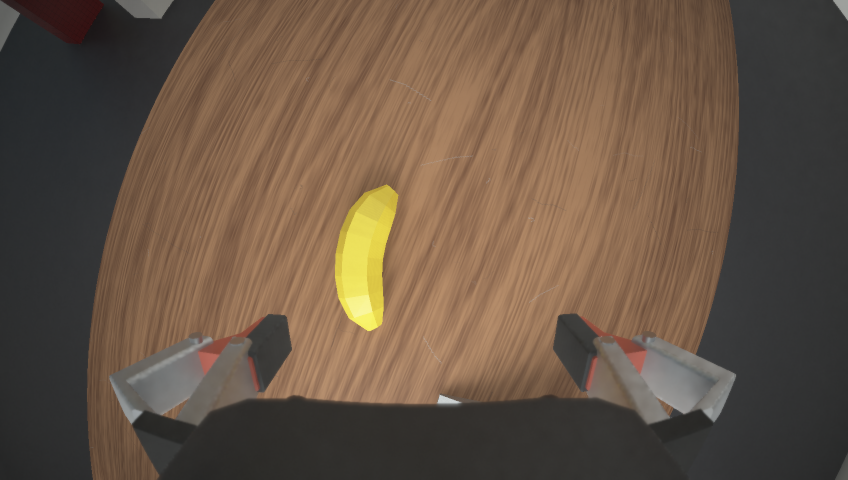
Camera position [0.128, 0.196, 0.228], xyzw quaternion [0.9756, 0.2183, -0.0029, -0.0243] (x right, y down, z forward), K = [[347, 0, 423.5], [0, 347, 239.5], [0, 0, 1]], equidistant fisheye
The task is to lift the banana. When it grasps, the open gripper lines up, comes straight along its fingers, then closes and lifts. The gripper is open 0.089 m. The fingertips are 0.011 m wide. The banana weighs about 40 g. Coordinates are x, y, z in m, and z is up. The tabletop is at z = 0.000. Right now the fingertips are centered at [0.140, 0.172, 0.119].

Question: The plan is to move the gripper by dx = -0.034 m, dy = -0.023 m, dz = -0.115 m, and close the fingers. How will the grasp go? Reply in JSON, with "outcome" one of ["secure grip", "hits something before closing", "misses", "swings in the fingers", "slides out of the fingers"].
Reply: {"outcome": "secure grip"}

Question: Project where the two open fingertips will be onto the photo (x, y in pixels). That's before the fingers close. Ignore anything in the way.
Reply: [297, 303] and [428, 306]

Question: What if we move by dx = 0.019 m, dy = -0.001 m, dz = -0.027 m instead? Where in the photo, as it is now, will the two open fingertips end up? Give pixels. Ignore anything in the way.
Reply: [354, 341] and [567, 336]

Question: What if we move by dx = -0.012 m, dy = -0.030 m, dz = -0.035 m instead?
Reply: [273, 360] and [471, 367]

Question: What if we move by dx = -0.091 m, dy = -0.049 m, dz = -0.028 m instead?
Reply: [139, 313] and [284, 330]

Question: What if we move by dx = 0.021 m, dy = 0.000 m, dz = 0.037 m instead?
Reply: [313, 408] and [664, 385]

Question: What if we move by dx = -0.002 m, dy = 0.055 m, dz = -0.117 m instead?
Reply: [388, 218] and [521, 219]

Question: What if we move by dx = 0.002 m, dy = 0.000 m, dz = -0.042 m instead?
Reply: [328, 316] and [525, 315]

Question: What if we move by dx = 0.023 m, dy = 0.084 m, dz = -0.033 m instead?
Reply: [451, 162] and [632, 171]
